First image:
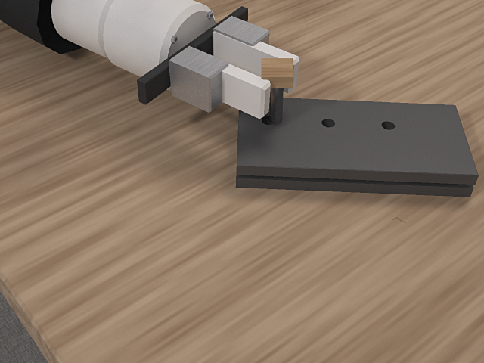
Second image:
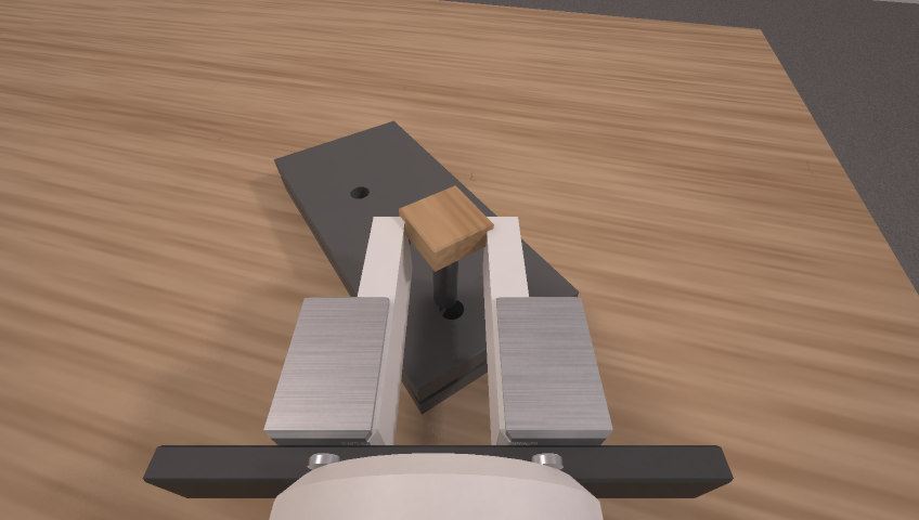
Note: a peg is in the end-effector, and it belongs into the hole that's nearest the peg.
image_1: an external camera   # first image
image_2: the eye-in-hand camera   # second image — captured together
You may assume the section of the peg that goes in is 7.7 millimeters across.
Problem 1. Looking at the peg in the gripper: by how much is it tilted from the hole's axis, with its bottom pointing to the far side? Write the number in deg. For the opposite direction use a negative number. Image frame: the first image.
0
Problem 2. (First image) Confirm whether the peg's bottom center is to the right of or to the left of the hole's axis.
Right
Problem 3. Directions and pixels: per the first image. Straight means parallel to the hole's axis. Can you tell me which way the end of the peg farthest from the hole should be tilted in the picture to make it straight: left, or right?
Right
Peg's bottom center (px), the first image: x=275, y=120
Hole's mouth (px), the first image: x=268, y=120
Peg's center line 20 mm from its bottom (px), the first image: x=276, y=93
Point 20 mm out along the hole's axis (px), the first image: x=270, y=93
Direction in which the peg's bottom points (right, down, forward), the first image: [0.01, 0.71, 0.71]
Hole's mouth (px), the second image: x=451, y=309
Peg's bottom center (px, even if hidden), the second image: x=445, y=299
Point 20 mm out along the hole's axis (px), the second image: x=450, y=269
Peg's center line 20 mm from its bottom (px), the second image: x=445, y=261
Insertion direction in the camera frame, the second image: [0.00, 0.66, 0.75]
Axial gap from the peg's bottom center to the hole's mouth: 0.0 cm
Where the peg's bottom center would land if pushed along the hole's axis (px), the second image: x=445, y=299
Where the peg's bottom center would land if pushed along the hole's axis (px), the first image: x=275, y=121
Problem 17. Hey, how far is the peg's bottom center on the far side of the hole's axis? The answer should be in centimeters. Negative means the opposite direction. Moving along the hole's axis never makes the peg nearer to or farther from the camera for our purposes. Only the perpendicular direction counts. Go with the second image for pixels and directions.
0.4
